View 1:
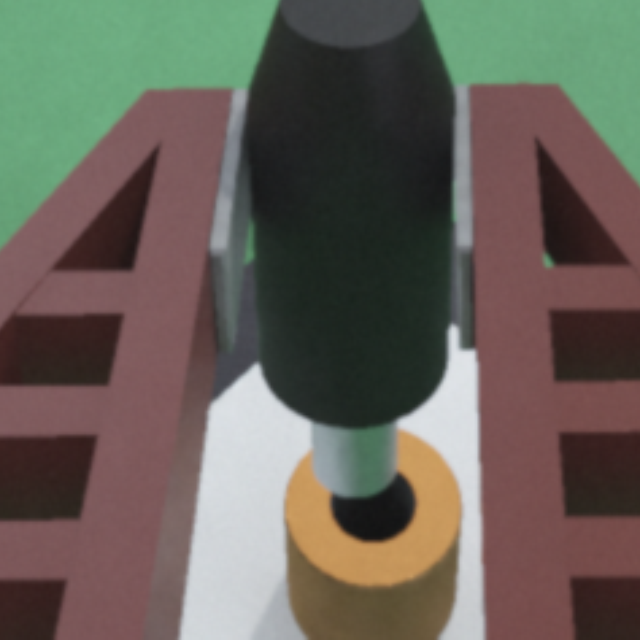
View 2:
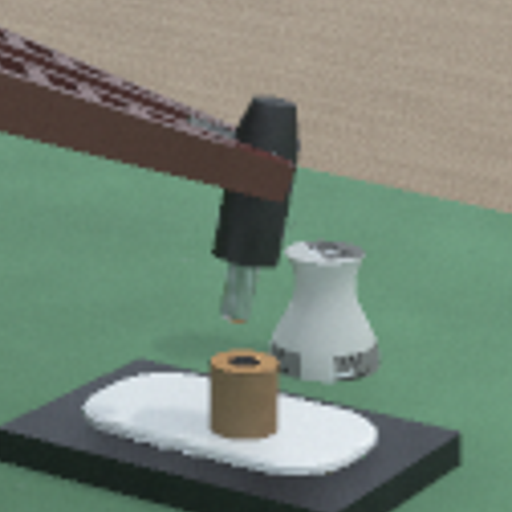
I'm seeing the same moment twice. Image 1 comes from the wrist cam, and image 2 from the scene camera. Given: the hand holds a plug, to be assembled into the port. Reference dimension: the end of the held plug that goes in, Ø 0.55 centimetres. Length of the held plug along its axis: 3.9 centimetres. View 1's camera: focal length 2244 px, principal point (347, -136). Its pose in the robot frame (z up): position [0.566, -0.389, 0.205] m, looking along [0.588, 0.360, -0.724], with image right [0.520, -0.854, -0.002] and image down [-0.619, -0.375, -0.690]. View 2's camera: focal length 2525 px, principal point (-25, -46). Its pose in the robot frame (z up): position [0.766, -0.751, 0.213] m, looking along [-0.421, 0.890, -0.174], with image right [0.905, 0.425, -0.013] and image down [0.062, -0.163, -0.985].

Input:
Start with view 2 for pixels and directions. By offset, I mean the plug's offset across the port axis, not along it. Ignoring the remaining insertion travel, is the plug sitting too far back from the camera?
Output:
Yes.
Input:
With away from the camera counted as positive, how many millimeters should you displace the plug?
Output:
-1 mm
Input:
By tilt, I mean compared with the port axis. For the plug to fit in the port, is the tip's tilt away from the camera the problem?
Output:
No
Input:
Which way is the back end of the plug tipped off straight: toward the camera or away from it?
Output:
The back end is tipped away from the camera.
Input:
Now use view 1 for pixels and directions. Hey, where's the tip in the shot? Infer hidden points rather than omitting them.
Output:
(354, 470)
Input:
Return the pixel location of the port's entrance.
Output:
(373, 503)
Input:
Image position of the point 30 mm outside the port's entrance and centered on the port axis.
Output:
(376, 247)
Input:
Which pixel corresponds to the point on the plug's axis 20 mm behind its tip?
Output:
(352, 249)
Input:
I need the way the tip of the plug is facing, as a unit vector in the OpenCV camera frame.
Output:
[0.01, 0.81, 0.59]
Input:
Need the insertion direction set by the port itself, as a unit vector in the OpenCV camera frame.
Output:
[0.00, 0.69, 0.72]
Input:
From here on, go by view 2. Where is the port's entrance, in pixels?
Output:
(244, 361)
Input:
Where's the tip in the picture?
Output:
(234, 319)
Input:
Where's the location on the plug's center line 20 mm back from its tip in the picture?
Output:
(254, 207)
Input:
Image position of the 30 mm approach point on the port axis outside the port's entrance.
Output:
(244, 192)
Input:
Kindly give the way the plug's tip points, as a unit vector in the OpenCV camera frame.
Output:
[-0.16, 0.98, 0.15]
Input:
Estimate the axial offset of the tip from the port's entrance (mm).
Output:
7
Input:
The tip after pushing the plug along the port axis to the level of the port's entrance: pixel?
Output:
(233, 359)
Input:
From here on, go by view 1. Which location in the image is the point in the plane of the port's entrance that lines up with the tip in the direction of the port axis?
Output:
(354, 524)
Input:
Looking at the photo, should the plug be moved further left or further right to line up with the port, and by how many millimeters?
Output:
Further right, 1 mm
